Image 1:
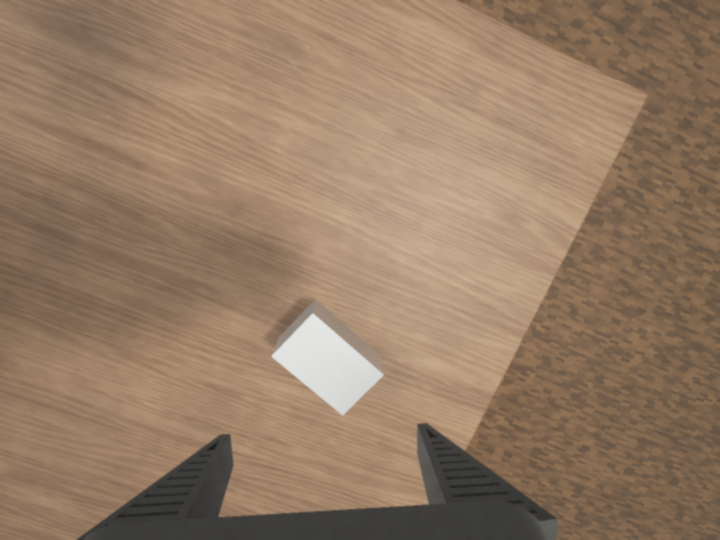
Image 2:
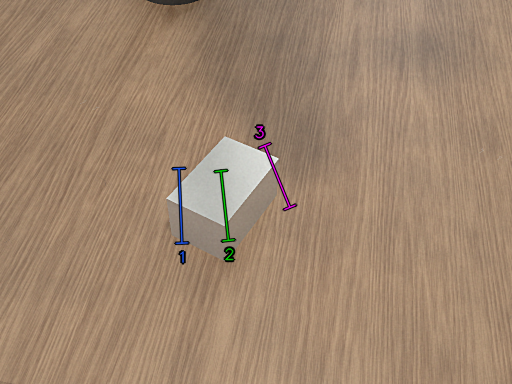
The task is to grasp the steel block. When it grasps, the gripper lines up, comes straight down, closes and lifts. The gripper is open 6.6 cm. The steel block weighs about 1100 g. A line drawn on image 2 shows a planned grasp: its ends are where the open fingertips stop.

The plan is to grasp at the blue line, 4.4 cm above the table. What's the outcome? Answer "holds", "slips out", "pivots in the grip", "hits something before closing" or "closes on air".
closes on air
